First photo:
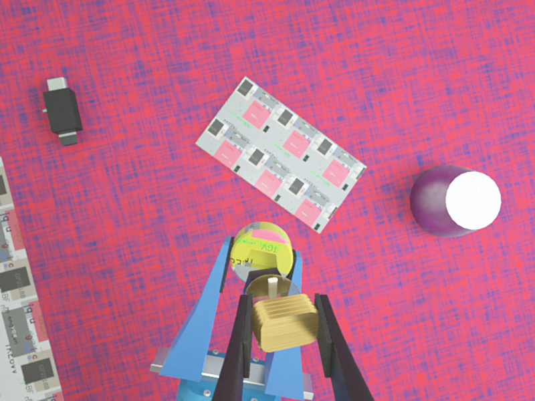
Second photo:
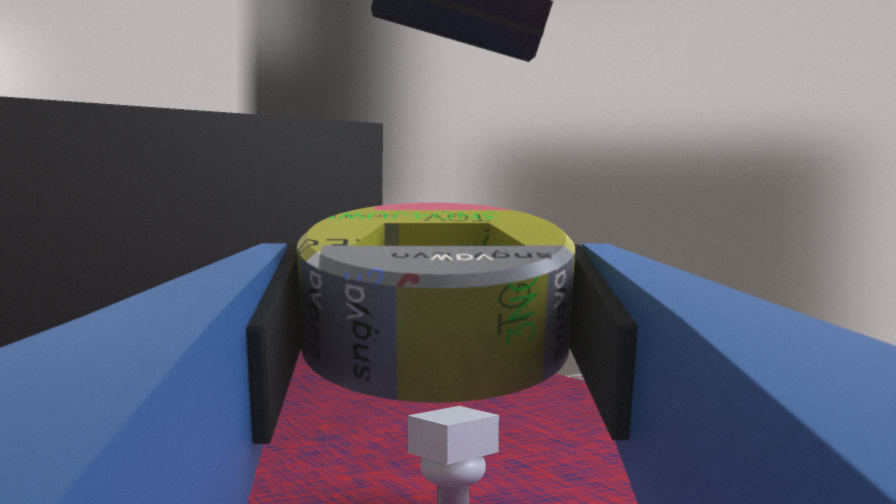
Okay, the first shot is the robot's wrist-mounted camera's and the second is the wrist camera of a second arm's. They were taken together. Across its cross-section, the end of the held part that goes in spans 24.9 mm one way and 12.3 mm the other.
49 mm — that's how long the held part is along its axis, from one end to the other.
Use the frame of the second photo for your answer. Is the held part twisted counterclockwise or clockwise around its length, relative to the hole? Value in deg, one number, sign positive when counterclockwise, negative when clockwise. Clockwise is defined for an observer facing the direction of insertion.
13.5
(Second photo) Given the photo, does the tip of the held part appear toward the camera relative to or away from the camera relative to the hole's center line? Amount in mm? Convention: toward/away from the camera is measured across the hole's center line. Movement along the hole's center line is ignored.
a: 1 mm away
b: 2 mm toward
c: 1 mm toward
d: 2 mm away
d
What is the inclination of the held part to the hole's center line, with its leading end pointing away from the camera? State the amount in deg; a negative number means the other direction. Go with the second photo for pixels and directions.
-0.1
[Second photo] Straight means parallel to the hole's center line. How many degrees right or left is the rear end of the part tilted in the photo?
16.0° right.
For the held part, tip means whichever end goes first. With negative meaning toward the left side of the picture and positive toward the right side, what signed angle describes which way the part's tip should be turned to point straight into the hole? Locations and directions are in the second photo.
+16.0°
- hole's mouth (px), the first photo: [261, 260]
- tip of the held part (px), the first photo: [262, 277]
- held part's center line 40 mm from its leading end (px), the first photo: [284, 320]
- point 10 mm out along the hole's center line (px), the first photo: [261, 266]
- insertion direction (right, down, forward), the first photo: [-0.01, -0.24, 0.97]
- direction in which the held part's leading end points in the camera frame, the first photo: [-0.28, -0.30, 0.91]
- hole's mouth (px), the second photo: [438, 234]
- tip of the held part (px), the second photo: [442, 34]
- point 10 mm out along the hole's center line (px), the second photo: [438, 169]
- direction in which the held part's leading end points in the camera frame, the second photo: [-0.29, 0.92, 0.28]
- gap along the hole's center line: 30 mm
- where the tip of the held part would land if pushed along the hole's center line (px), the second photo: [440, 230]
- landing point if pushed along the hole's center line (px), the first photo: [263, 257]
